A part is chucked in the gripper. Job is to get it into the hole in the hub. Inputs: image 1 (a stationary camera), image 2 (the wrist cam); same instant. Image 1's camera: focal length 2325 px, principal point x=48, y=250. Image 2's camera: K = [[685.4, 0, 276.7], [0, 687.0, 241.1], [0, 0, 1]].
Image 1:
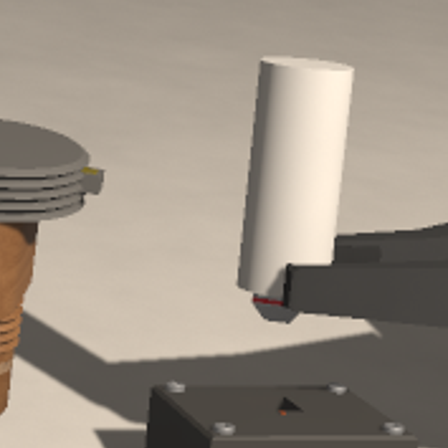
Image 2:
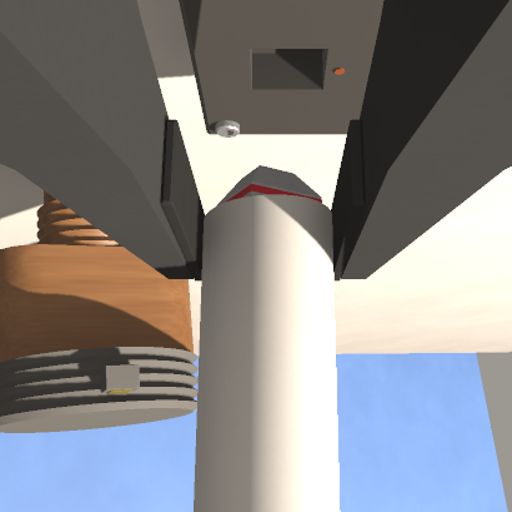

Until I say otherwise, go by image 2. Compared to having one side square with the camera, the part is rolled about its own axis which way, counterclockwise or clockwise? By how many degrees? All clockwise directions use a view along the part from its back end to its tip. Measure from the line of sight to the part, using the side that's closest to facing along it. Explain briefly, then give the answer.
Across its tip, its midline runs from x=250, y=172 to x=283, y=179
Square to the camera, that would run from x=248, y=175 to x=286, y=176
So it's rolled about 30° clockwise
=> Clockwise, 30°
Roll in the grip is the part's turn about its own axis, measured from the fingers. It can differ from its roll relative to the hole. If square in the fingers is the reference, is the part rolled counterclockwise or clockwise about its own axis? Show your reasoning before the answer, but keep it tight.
Across its tip, its midline runs from x=250, y=172 to x=283, y=179
Square in the fingers, that would run from x=248, y=176 to x=286, y=176
So it's rolled about 31° clockwise
=> Clockwise
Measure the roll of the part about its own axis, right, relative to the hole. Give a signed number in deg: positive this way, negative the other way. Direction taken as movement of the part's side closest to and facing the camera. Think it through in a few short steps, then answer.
Across its tip, its midline runs from x=250, y=172 to x=283, y=179
Matched to the hole, that would run from x=248, y=176 to x=286, y=176
So it's rolled about 31° right
=> 31
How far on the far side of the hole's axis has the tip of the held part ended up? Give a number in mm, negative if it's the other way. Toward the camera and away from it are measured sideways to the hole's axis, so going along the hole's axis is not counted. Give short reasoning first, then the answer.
Image 2: tip at x=267, y=176, hole at x=288, y=70
Image 1: tip at x=279, y=319, hole at x=269, y=403
Let g be the gap along the axis, d the offset away from image 2's camera, and s the offset to the right in image 2
s ≈ -4.1 mm
In image 2 it looks 19.3 mm out along the axis: 0.85 g + 0.53 d + 0.01 s = 19.3
In image 1 it looks 0.1 mm across the axis (right is positive): -0.92 d + 0.39 s = 0.1
Solving: g = 23.9 mm, d = -1.8 mm
=> -1.8
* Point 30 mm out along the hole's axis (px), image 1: x=280, y=302
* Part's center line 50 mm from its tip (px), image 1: x=297, y=148
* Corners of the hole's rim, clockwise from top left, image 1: x=235, y=395, x=284, y=396, x=303, y=411, x=254, y=411
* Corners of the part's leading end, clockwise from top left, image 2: x=241, y=178, x=259, y=165, x=293, y=173, x=274, y=186
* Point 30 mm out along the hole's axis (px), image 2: x=288, y=209
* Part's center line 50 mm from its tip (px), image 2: x=266, y=454
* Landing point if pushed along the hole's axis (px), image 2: x=267, y=65
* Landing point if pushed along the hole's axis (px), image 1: x=270, y=399
